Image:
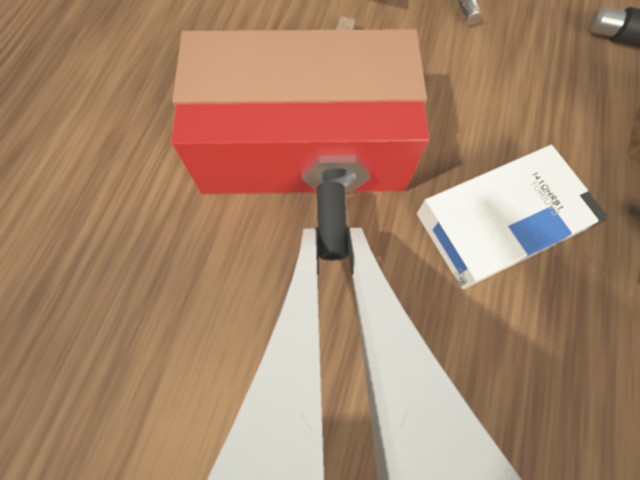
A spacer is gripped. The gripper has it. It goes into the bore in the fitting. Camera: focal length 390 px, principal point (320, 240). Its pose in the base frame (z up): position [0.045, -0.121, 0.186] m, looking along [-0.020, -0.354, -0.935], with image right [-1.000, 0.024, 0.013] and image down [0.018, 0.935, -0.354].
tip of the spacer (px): (330, 188)
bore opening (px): (336, 178)
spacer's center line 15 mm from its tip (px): (332, 223)
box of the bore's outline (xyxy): [319, 169, 353, 186]
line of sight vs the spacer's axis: 61.8 degrees
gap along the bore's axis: 0.0065 m
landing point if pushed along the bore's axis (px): (330, 173)
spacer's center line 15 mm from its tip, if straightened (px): (332, 223)
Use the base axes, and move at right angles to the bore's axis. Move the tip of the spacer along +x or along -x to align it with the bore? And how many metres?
0.0027 m -x
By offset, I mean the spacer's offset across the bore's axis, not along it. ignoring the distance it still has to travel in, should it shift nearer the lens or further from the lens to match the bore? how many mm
further from the lens, 3.9 mm
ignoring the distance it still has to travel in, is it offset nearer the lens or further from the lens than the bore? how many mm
nearer the lens, 3.9 mm
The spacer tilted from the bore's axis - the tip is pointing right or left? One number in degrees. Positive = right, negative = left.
0.0
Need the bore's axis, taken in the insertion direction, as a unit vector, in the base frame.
[0.00, -1.00, 0.00]
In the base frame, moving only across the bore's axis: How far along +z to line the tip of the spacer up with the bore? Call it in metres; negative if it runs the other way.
-0.0037
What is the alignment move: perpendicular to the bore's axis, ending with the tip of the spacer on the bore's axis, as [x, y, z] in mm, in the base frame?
[-2.7, 0.0, -3.7]
